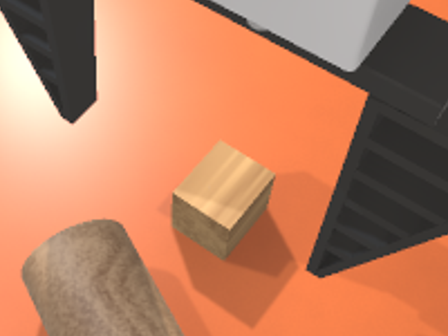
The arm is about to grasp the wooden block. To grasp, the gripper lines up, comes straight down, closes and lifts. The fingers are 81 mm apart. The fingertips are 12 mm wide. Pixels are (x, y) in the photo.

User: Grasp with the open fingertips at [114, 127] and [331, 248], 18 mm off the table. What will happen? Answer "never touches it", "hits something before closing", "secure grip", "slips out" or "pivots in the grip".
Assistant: secure grip
